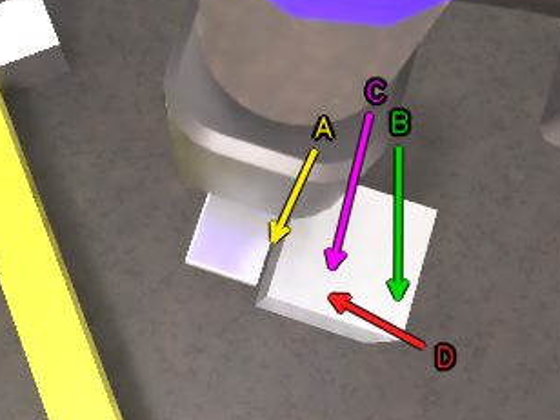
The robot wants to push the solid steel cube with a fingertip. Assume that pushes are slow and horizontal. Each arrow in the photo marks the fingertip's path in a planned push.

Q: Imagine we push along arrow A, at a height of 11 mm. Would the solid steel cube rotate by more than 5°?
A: Yes.
